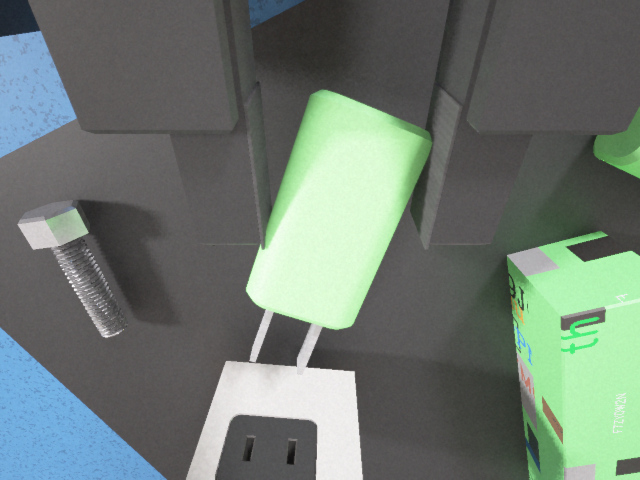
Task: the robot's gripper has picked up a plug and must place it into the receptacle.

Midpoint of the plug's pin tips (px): (276, 361)
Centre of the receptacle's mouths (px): (270, 449)
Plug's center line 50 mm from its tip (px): (345, 184)
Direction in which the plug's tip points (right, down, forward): [-0.35, 0.89, 0.29]
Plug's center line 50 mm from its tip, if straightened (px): (284, 180)
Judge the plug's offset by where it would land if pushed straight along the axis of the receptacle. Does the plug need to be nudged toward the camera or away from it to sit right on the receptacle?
Toward it
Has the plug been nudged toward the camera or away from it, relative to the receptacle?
Away from it
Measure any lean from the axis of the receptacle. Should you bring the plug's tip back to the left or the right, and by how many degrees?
The right, 15.9°
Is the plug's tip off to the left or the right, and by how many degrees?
The left, 15.9°
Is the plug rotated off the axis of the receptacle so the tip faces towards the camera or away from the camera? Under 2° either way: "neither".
Towards
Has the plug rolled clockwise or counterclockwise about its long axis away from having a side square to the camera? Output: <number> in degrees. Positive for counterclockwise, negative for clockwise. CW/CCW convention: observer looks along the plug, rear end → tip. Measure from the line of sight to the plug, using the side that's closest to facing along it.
+9.4
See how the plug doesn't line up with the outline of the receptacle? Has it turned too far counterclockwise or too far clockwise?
counterclockwise
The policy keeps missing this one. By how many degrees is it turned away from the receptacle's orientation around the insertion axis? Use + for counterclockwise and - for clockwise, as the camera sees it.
1.9°
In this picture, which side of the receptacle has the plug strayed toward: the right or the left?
It has strayed toward the right.
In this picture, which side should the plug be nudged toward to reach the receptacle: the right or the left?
It should be nudged toward the left.
